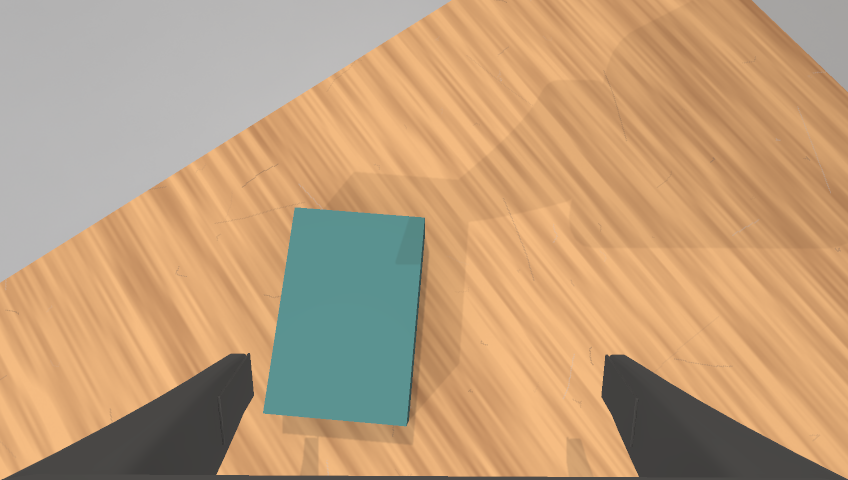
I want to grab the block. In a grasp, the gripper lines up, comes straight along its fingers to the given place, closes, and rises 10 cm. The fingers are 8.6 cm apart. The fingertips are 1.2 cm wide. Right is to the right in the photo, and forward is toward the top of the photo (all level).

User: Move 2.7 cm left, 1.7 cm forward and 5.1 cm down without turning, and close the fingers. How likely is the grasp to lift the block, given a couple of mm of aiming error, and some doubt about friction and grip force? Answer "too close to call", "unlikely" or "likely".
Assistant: likely

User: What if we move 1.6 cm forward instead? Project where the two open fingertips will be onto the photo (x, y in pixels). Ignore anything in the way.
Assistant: [257, 309] and [597, 310]

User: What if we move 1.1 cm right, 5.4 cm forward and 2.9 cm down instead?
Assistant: [327, 202] and [592, 202]

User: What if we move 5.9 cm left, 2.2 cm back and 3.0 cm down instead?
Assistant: [76, 454] and [373, 456]
